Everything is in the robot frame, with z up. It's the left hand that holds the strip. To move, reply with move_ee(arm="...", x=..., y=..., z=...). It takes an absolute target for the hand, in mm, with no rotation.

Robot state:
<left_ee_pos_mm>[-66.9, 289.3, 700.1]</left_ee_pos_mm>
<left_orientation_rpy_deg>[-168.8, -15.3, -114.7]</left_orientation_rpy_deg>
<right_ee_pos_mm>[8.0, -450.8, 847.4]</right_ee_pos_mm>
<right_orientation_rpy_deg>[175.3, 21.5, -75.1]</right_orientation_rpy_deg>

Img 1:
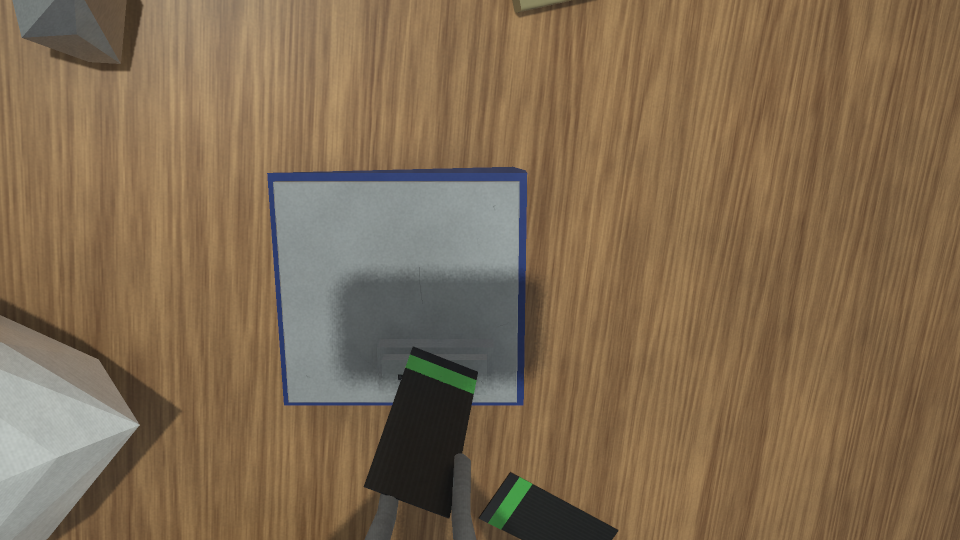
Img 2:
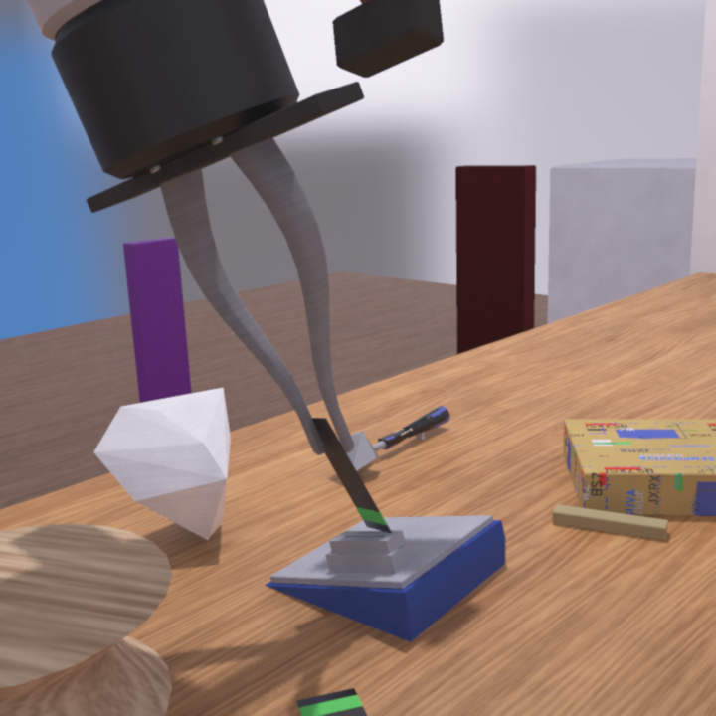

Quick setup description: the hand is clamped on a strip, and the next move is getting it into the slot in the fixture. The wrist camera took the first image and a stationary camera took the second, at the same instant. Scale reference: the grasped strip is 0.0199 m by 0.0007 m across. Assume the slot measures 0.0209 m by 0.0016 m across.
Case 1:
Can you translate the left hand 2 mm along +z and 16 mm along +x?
move_ee(arm="left", x=-50.9, y=289.3, z=702.1)
